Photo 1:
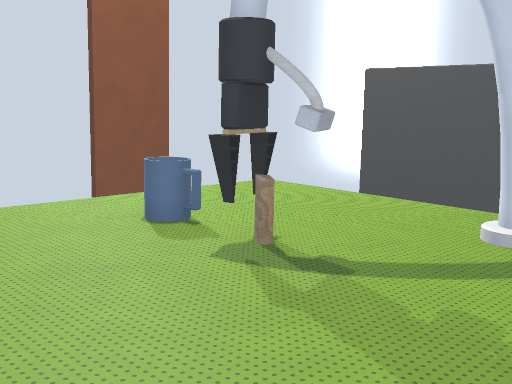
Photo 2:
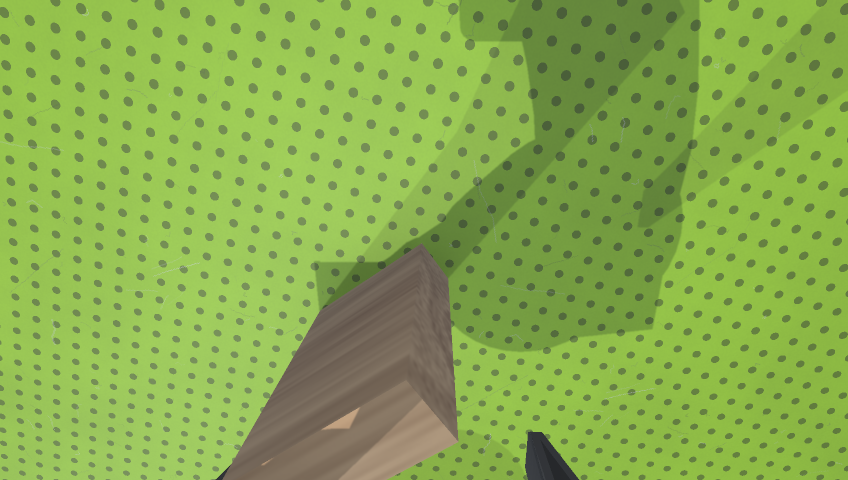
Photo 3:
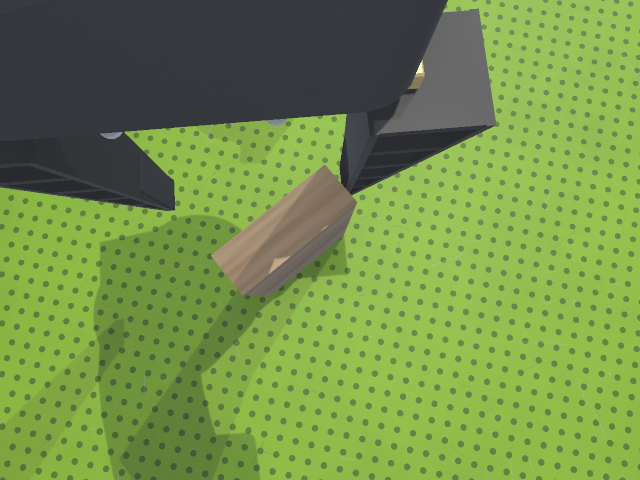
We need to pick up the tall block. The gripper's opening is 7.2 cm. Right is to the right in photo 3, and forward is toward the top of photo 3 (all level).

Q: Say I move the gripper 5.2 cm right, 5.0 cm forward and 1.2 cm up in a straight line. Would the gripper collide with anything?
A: No.
